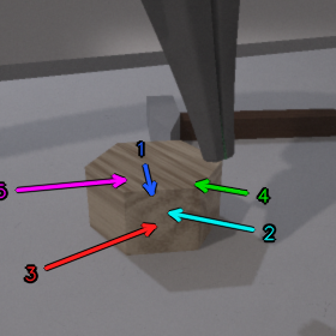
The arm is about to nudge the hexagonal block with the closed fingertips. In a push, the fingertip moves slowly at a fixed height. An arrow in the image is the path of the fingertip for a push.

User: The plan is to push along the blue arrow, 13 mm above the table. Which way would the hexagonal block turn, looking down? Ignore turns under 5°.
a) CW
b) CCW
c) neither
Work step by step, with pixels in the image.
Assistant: The push goes from (145, 165) to (151, 193).
In the image, it goes mostly down.
The center of mass is at (155, 193). Projected to the push's height, it's at (155, 205).
The push's line passes through the center of mass.
Pushing down, through the center of mass, slides it with almost no turn.
Answer: c
